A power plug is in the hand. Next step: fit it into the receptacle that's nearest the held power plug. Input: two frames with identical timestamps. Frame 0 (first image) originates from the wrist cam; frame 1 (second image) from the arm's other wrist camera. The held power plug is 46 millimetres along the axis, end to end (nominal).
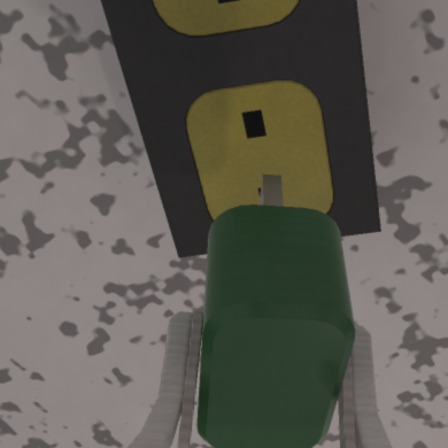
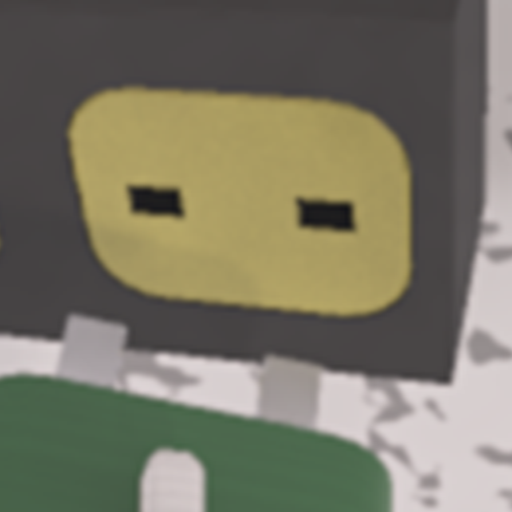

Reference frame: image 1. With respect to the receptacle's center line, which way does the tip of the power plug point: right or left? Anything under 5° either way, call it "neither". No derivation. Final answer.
neither

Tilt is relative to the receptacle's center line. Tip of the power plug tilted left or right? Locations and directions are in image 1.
Left

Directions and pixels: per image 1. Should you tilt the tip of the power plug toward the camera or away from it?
away

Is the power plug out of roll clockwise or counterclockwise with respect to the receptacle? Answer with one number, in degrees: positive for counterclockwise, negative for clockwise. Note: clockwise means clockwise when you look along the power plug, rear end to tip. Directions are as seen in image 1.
-16

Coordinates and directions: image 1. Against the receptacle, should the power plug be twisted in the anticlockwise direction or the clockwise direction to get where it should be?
anticlockwise

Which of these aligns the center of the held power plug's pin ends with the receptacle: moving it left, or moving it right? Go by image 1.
left

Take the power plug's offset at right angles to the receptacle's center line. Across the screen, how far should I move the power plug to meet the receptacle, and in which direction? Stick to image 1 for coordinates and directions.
1.6 mm to the left
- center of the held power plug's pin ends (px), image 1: (265, 222)
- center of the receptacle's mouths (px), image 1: (262, 162)
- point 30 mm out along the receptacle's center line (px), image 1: (257, 227)
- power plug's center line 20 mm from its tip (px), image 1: (267, 286)
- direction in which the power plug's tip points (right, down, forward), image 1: [-0.03, -0.66, 0.75]
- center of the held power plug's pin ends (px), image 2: (194, 350)
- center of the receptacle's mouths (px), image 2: (239, 208)
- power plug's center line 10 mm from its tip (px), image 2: (182, 415)
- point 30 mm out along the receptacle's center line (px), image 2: (175, 380)
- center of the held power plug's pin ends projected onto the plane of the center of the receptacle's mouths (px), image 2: (249, 200)
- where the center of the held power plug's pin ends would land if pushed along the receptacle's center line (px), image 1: (268, 166)

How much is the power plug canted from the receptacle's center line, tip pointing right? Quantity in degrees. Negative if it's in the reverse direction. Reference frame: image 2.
-7
